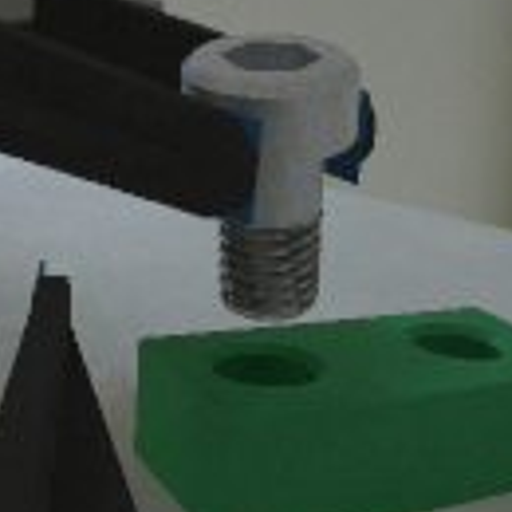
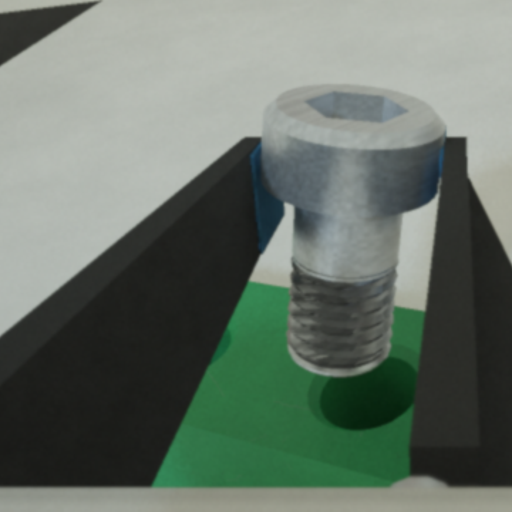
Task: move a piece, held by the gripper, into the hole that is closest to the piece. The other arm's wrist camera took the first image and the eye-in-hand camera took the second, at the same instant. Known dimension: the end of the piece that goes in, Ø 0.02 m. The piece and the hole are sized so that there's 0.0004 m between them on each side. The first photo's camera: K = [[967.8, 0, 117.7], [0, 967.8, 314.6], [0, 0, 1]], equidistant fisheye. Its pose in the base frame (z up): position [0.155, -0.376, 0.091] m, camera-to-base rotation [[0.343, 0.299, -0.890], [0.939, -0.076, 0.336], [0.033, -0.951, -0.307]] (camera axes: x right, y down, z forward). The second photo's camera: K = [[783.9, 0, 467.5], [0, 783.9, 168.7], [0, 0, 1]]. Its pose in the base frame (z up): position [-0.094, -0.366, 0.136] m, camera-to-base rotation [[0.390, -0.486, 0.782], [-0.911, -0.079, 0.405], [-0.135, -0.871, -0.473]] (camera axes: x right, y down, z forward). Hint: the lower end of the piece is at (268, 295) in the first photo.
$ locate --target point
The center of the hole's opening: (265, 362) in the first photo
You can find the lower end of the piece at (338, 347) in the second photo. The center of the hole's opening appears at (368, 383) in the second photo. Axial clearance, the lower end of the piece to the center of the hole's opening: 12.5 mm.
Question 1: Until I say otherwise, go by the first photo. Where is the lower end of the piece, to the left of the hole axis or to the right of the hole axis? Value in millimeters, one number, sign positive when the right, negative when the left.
-0.5

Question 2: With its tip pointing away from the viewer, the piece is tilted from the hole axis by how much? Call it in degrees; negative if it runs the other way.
16.3

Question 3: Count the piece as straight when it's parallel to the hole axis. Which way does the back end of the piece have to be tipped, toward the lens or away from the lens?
Away from the lens

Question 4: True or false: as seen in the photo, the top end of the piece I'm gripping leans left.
True

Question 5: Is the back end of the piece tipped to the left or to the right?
left

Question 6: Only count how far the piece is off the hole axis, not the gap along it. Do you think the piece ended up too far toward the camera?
No

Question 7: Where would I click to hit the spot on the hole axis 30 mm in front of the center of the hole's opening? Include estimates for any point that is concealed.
(277, 211)

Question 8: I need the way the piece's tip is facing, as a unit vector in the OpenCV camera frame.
[0.07, 0.83, 0.55]

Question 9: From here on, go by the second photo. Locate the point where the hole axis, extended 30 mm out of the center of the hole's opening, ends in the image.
(336, 263)

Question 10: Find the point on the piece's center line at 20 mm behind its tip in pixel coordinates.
(345, 255)

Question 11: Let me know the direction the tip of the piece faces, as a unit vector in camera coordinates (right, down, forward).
[-0.12, 0.93, 0.36]

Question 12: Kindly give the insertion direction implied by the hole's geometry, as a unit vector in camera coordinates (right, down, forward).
[0.13, 0.87, 0.47]

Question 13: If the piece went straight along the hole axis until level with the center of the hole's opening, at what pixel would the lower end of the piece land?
(351, 395)

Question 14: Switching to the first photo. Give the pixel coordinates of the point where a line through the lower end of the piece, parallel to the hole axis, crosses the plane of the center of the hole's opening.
(263, 355)

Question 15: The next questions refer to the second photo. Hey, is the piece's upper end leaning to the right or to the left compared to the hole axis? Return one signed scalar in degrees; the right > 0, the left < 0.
16.3

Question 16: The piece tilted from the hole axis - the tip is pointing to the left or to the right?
left
